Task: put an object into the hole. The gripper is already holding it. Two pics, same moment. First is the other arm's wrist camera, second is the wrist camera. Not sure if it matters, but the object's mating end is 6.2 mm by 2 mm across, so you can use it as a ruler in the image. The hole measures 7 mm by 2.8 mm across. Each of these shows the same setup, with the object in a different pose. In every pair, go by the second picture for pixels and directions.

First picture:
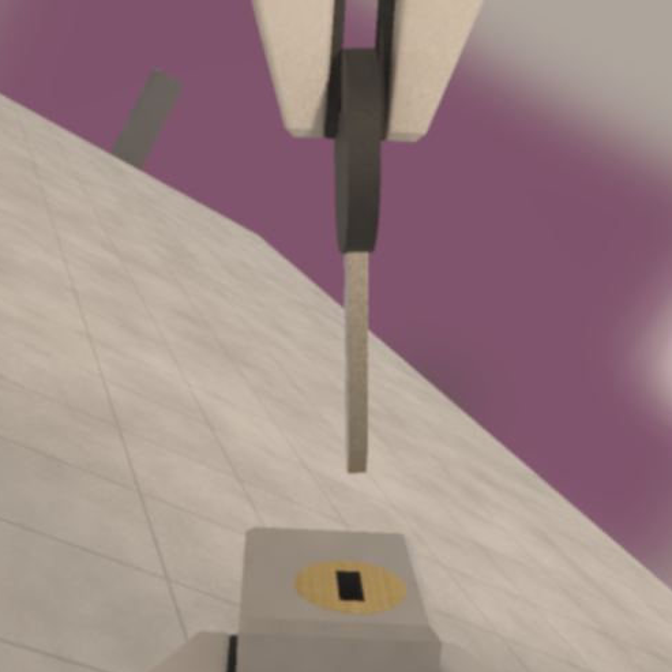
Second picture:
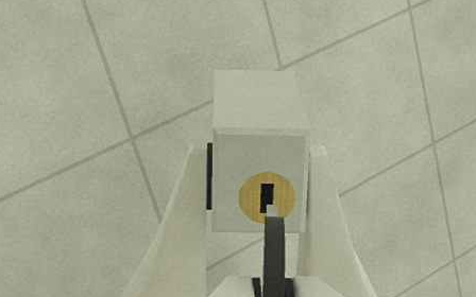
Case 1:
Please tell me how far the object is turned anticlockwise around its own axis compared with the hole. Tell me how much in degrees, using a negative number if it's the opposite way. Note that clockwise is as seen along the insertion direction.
0.4

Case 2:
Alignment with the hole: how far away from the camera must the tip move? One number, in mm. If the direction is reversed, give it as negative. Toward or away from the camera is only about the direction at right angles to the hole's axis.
3.3

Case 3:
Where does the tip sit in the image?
(271, 209)

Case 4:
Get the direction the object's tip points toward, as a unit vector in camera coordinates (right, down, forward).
[0.07, -0.21, 0.97]

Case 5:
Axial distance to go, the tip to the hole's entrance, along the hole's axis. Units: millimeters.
12.1 mm

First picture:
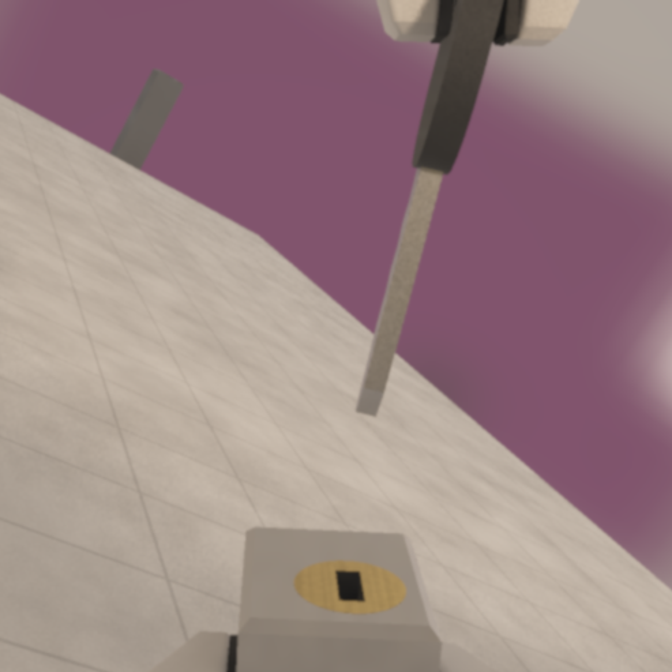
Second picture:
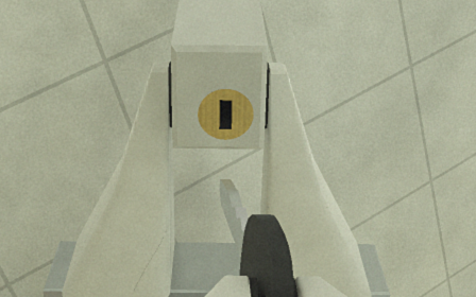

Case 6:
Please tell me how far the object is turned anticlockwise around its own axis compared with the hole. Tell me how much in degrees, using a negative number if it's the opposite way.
-5.0

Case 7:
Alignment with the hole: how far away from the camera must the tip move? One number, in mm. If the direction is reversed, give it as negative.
-5.0

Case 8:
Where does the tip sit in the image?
(224, 183)

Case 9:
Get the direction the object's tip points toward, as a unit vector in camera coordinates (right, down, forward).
[-0.17, -0.37, 0.91]

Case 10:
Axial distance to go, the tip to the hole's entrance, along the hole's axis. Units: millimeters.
21.4 mm

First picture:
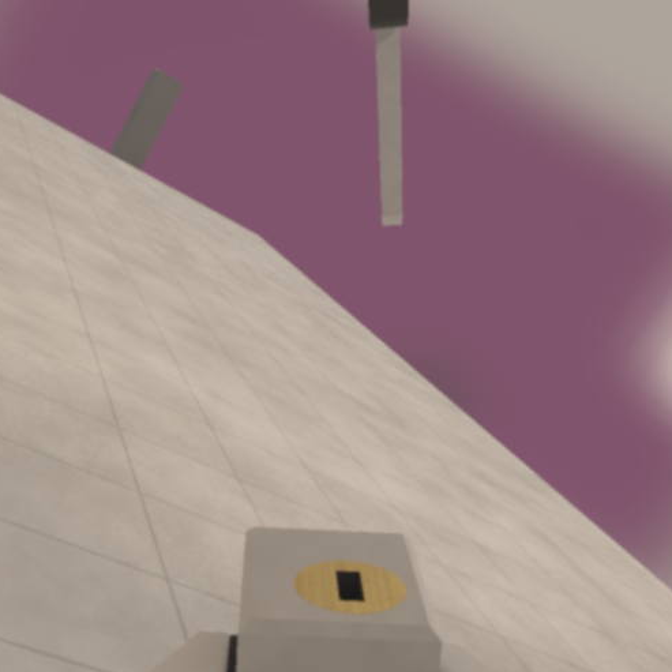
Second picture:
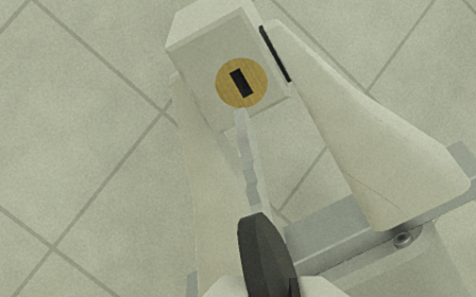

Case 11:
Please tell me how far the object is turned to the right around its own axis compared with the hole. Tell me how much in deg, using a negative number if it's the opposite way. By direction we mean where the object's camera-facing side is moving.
3.6

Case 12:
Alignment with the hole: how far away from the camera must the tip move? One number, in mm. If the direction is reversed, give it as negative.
6.1

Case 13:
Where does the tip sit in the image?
(240, 111)

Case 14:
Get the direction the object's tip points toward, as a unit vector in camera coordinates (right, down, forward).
[-0.13, -0.77, 0.62]

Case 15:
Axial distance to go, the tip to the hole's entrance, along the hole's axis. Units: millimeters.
39.0 mm
